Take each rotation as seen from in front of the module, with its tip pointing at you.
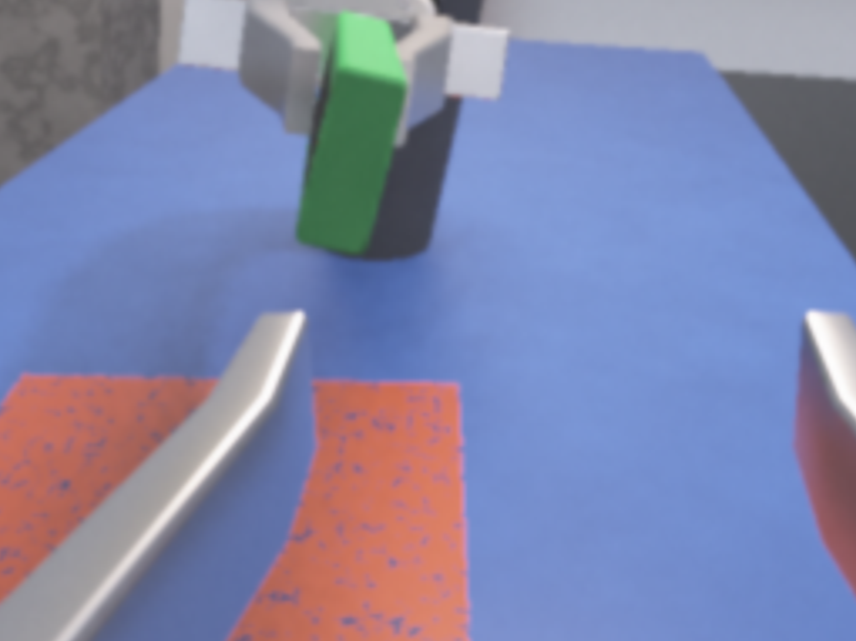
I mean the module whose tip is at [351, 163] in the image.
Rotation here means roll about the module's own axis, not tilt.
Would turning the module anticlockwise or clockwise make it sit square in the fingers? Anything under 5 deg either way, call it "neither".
anticlockwise

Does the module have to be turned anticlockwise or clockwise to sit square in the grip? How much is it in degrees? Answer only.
7 deg anticlockwise
